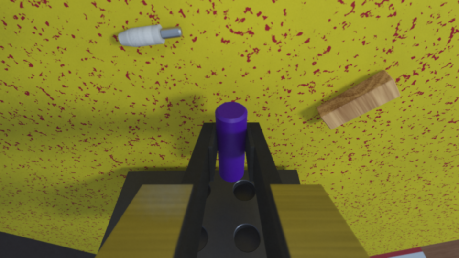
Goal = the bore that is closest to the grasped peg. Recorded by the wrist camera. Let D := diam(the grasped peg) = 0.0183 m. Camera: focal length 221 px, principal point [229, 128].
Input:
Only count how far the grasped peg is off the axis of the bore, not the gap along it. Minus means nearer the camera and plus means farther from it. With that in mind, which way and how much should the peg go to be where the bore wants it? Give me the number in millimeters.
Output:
+4.2 mm

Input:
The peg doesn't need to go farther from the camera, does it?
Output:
Yes, it does.

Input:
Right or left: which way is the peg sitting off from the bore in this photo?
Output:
left

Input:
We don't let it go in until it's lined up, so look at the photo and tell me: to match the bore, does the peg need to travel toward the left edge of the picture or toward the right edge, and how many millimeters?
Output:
Toward the right edge, 10.6 mm
